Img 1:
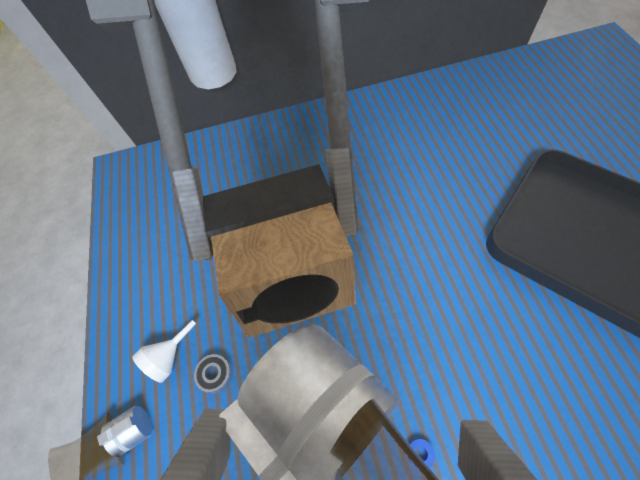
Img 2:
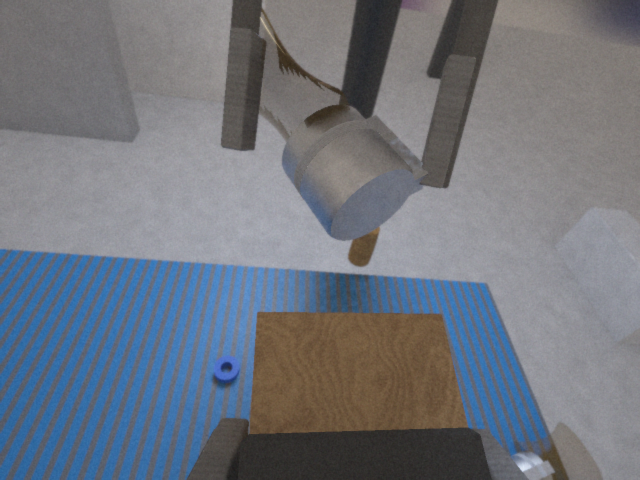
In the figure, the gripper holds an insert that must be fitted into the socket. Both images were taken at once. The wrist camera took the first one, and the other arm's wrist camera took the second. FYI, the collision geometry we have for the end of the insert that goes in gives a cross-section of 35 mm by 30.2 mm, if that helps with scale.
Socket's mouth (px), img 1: (296, 301)
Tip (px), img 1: (281, 366)
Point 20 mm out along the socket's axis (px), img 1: (310, 350)
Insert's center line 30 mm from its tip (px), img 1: (364, 457)
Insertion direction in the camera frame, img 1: [-0.28, -0.75, 0.59]
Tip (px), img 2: (373, 207)
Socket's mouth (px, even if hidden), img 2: (339, 336)
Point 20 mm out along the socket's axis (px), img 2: (335, 275)
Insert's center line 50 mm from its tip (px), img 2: (291, 106)
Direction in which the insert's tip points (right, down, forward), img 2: [0.50, 0.75, -0.44]
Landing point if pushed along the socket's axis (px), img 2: (387, 305)
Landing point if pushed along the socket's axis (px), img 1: (261, 276)

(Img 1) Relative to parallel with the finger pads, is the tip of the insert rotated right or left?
Left

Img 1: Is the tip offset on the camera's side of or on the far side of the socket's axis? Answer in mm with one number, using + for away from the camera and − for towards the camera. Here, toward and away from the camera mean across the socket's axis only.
-22

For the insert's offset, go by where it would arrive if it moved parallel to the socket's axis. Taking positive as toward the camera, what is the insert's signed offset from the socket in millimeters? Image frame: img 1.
+22 mm

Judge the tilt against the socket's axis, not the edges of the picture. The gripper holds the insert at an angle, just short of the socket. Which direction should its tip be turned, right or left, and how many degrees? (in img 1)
Right, 28 degrees

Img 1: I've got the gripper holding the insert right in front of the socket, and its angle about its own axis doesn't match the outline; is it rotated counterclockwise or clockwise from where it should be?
It's rotated 8° clockwise from where it should be.

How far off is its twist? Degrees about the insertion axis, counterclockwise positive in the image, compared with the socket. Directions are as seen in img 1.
-8

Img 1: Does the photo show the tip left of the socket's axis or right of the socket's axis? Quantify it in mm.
Left, 10 mm

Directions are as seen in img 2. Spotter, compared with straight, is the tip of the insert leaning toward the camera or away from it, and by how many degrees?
Away from the camera, 7°

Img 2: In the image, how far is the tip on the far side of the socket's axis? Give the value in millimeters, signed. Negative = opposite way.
-20

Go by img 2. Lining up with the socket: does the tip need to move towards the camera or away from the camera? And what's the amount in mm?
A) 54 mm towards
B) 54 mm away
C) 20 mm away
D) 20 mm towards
C
